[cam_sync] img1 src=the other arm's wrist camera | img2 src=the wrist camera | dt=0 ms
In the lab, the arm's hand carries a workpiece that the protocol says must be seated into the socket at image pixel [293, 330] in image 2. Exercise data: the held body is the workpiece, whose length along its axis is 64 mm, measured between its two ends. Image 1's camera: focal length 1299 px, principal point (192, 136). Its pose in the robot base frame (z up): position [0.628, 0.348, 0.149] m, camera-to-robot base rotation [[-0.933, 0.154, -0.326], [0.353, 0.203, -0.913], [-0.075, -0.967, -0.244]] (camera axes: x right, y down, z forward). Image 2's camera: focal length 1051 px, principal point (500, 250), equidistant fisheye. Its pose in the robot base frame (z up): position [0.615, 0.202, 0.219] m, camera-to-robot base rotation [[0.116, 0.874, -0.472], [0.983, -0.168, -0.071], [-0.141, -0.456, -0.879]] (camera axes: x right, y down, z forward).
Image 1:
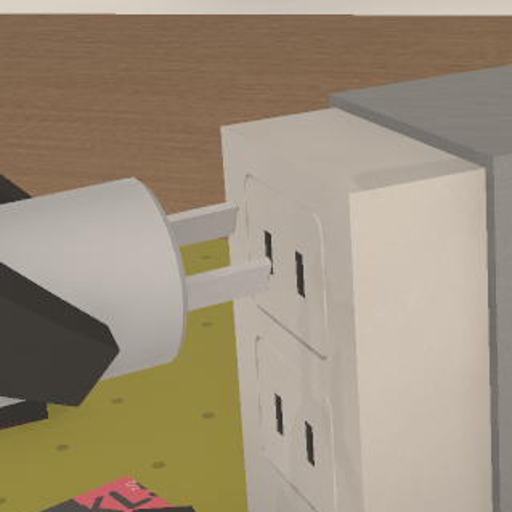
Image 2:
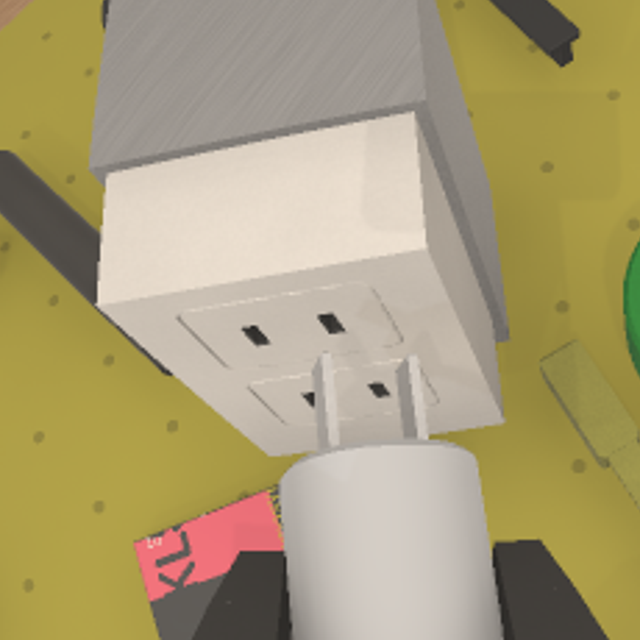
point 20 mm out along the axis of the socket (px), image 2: (298, 449)
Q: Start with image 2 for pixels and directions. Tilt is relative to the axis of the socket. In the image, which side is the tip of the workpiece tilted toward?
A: Left
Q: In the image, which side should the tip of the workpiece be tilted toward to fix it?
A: Right
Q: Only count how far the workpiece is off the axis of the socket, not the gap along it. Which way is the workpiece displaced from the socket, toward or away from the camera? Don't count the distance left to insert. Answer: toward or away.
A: toward
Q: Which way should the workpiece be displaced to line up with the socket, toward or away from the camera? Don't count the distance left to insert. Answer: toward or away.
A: away
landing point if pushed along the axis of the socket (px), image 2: (359, 291)
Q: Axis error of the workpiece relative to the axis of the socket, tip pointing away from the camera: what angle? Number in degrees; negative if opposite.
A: -0.9
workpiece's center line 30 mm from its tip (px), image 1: (69, 288)
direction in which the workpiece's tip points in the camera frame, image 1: [0.92, -0.19, 0.35]
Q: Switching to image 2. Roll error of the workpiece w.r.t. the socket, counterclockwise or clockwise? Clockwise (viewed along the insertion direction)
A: clockwise
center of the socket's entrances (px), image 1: (284, 263)
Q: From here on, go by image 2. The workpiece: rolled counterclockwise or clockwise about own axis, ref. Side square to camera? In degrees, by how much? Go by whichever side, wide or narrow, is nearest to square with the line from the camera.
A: clockwise, 16.6 degrees
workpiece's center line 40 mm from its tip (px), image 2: (396, 637)
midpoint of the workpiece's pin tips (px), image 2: (364, 360)
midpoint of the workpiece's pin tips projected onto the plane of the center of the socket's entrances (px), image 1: (316, 232)
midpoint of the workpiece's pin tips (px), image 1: (251, 244)
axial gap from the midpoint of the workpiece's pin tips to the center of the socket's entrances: 11.1 mm
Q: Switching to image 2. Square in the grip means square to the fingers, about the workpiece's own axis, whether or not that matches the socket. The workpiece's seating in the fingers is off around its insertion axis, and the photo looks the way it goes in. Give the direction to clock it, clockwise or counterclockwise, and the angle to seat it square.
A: counterclockwise, 16.0°
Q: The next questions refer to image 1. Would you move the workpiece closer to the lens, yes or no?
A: No
